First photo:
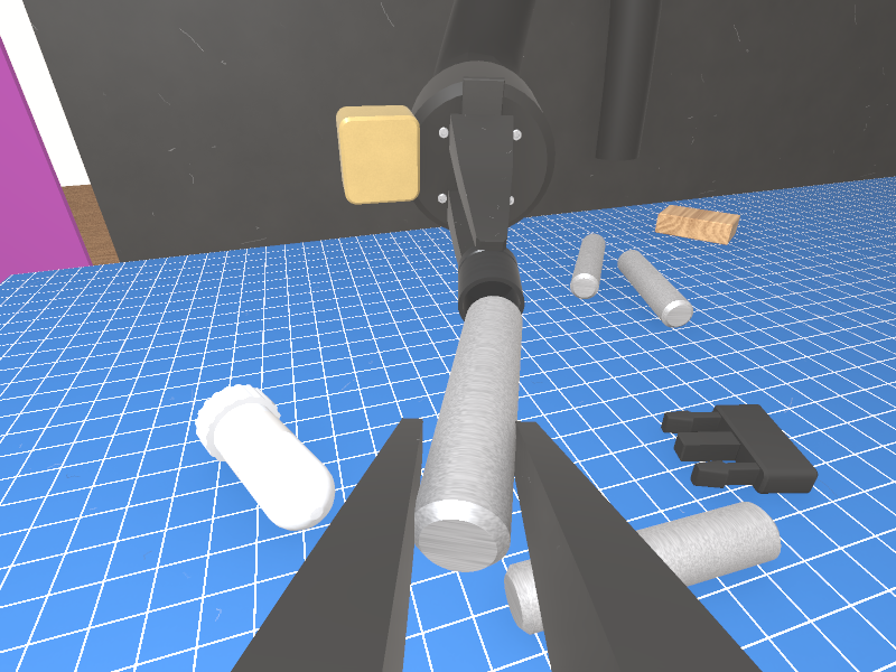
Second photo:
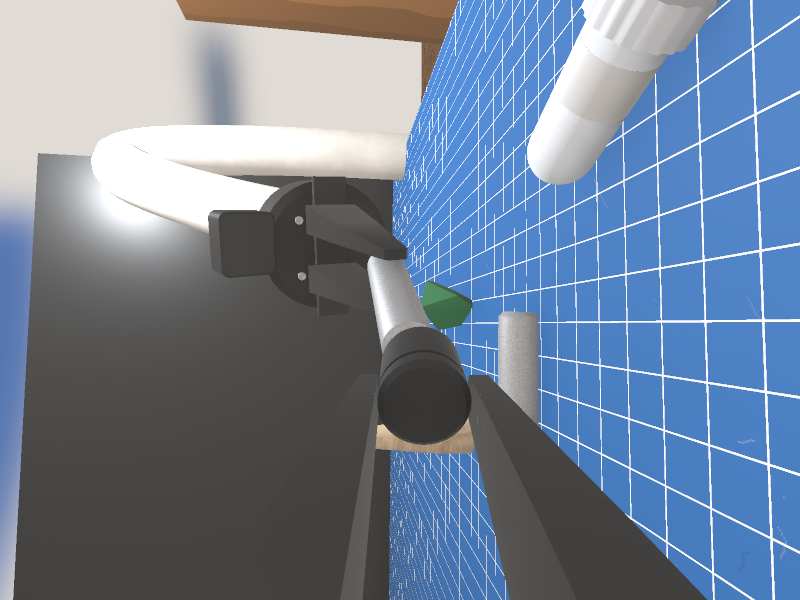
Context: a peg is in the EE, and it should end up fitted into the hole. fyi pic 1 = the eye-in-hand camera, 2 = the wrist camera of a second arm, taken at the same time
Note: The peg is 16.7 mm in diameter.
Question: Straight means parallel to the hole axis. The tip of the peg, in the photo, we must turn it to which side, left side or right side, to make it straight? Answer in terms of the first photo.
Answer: left
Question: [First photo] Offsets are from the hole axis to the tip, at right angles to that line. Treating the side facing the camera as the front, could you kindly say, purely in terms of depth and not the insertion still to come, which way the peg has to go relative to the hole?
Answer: Toward the back
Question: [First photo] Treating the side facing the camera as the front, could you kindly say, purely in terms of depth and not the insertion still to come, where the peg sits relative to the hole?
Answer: In front of it
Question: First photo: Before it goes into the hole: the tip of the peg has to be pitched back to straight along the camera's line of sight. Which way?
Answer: Toward the lens
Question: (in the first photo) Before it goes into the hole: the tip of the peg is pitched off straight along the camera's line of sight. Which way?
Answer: Away from the lens
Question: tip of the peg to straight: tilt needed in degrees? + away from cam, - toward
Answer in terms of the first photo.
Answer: -8.8°
